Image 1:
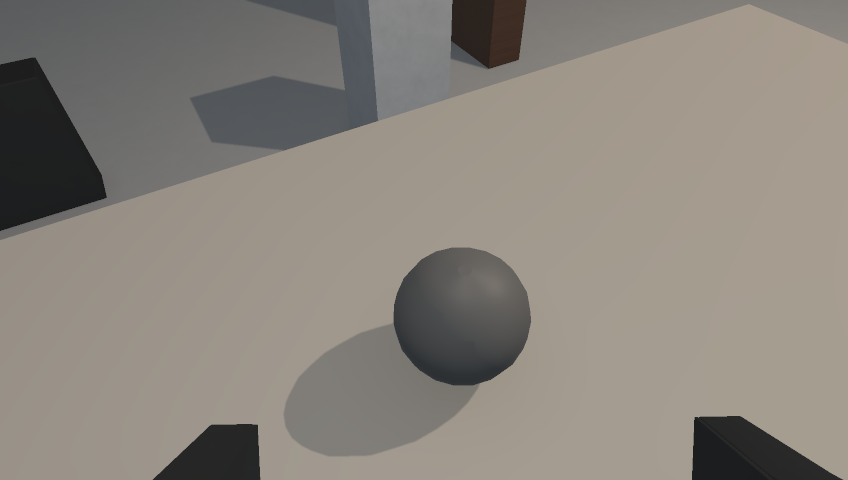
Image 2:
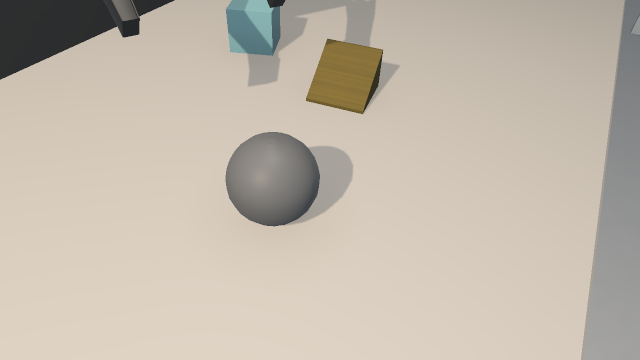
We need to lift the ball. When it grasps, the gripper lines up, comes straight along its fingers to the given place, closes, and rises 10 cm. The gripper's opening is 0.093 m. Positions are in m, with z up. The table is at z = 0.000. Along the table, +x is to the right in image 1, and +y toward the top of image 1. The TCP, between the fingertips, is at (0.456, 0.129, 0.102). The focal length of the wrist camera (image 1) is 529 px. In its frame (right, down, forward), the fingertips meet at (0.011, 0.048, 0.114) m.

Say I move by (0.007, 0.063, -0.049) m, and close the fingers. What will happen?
The fingers miss it, and close on air.

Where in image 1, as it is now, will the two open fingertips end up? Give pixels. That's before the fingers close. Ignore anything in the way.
(347, 345) and (602, 341)
